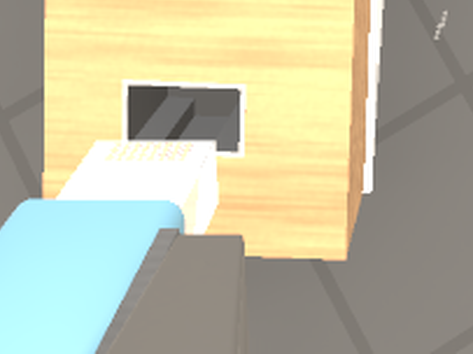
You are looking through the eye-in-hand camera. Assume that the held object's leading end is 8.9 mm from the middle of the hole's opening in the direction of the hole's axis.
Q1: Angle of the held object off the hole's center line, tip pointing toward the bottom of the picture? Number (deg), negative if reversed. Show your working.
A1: Tip at (158, 170)
20 mm back along its center line: (84, 300)
If it were straight, that would be at (85, 276)
The difference has a component of 24.9 px toward the bottom of the picture
At about 11.75 px/mm, that's 24.9 / 11.75 = 2.1 mm
Its back end leans asin(2.1 / 20) = 6° that way, so its tip points toward the top of the picture
Answer: -6

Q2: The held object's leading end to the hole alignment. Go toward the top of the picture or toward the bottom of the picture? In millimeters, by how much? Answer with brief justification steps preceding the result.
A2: Tip at (158, 170), hole at (183, 118)
Gap along the axis ≈ 8.9 mm
Pushed straight in, it lands at (183, 134)
Its miss has a component of 16.5 px toward the bottom of the picture
Scale that way ≈ 9.08 px/mm
Offset = 16.5 / 9.08 = 1.8 mm
Answer: up, 1.8 mm

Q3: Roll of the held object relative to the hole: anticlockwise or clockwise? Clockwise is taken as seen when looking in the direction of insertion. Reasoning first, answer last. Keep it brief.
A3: Across its tip, its midline runs from (99, 170) to (217, 170)
Matched to the hole, that would run from (99, 168) to (217, 173)
So it's rolled about 3° anticlockwise
Answer: anticlockwise
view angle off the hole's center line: 26°
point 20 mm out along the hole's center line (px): (121, 204)
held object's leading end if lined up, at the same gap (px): (158, 152)
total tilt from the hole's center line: 6°
